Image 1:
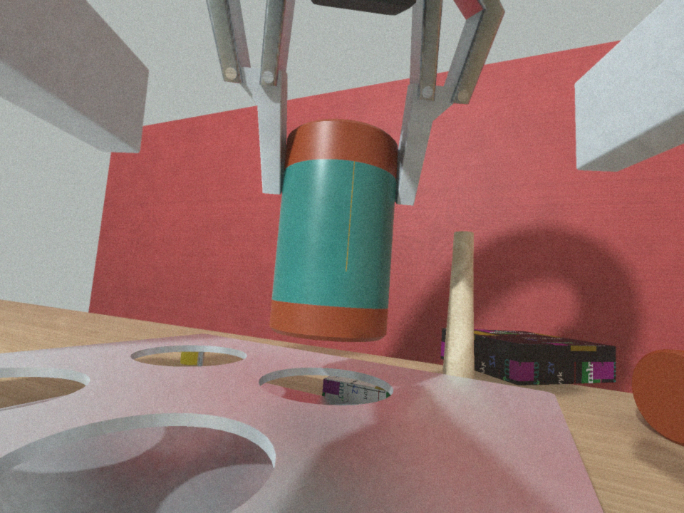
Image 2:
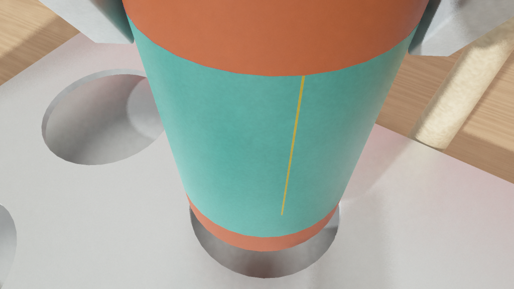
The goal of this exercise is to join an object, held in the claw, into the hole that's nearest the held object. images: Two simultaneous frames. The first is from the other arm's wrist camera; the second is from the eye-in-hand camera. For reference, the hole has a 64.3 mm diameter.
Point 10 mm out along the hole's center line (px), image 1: [328, 361]
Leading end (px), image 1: [327, 333]
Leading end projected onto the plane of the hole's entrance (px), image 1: [324, 384]
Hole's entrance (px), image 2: [265, 200]
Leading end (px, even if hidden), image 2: [263, 177]
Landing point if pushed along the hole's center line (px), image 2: [262, 206]
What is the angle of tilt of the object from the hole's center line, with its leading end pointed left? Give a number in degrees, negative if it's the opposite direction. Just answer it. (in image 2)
0
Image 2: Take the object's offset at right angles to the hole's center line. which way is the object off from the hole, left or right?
left
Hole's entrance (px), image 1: [326, 382]
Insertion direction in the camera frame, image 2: [-0.01, 0.58, 0.81]
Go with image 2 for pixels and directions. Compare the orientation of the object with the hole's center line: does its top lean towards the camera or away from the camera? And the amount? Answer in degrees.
0 degrees
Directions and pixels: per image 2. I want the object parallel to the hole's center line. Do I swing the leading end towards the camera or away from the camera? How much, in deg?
0 degrees
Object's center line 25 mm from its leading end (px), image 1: [331, 281]
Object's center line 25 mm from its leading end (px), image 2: [265, 136]
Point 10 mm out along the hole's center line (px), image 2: [265, 188]
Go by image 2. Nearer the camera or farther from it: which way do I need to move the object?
Farther from it.
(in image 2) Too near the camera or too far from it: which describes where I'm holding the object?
Too near the camera.
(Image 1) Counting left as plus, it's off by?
1 mm
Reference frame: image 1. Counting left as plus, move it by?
-1 mm
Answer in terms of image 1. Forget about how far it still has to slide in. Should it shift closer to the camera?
No
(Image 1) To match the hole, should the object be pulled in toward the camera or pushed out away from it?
Pushed out
